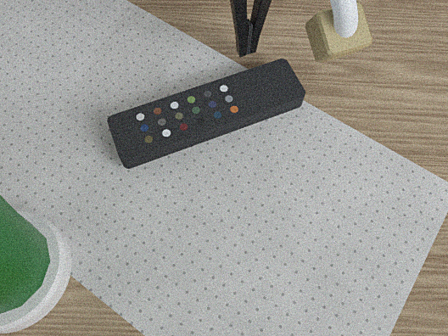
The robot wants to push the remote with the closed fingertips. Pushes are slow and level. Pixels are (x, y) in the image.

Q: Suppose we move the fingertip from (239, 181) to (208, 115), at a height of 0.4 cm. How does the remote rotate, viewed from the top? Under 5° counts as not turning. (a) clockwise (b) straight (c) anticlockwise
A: b
